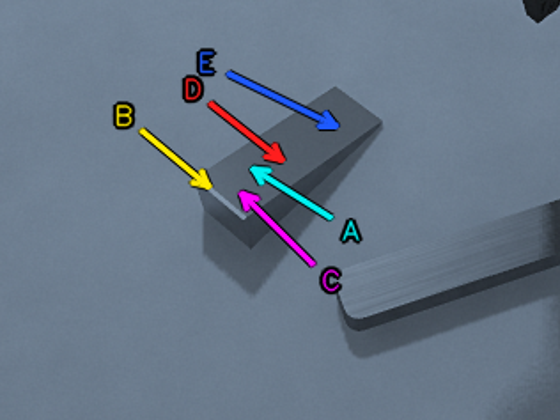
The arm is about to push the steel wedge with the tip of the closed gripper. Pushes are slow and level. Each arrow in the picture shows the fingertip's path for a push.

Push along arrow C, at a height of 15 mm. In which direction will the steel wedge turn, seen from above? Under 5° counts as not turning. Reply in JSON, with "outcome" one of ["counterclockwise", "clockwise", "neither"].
{"outcome": "clockwise"}
